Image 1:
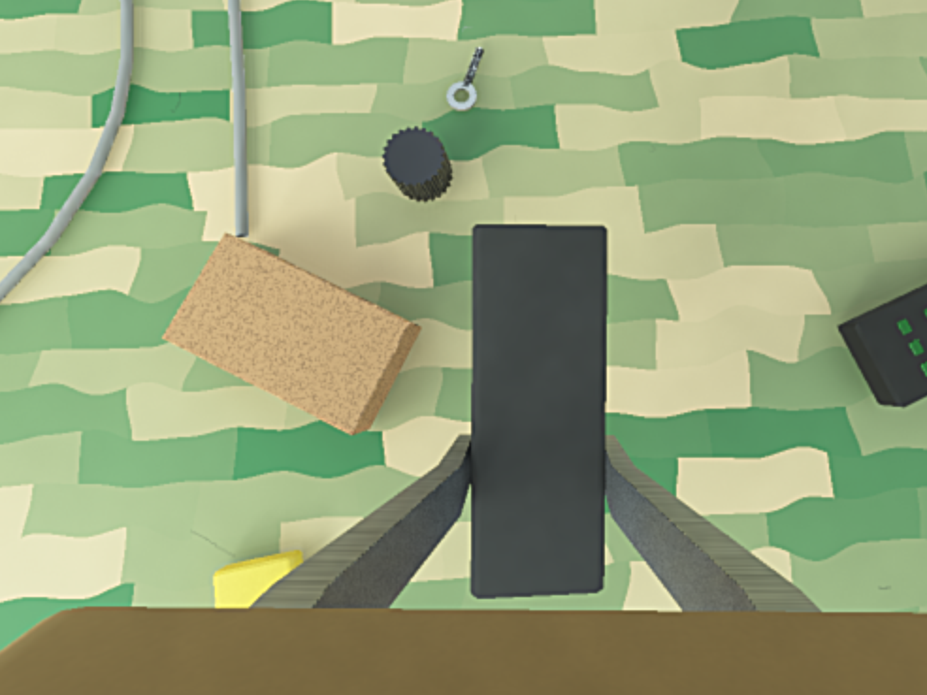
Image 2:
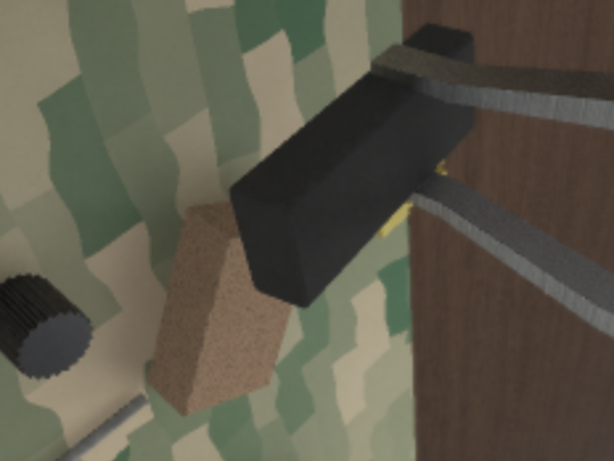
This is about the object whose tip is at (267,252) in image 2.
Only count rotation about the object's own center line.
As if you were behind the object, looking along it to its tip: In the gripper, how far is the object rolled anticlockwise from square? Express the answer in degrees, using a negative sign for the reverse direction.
-6
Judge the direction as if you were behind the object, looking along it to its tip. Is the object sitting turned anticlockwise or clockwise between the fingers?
clockwise
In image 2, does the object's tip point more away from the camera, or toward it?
toward
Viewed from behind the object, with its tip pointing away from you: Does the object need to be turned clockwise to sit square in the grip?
no
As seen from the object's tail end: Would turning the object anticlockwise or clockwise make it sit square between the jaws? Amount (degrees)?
6 degrees anticlockwise
